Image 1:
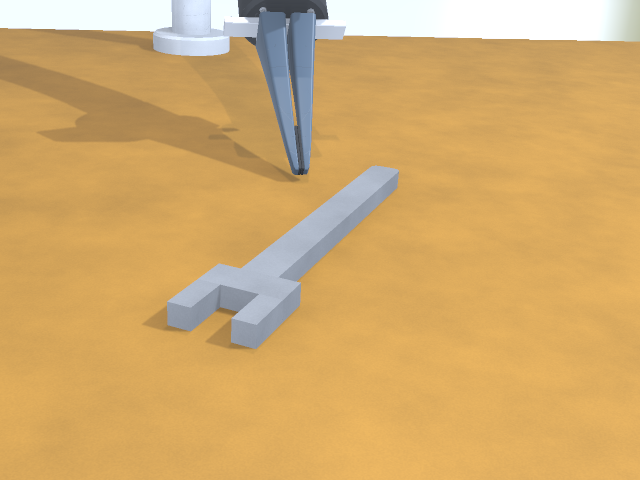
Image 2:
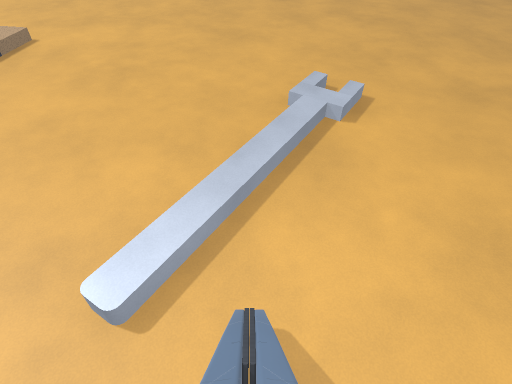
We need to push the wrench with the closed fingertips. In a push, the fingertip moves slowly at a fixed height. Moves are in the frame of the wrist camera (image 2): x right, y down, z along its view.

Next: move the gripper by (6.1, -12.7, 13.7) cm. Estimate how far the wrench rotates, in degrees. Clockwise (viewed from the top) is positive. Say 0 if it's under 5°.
-9
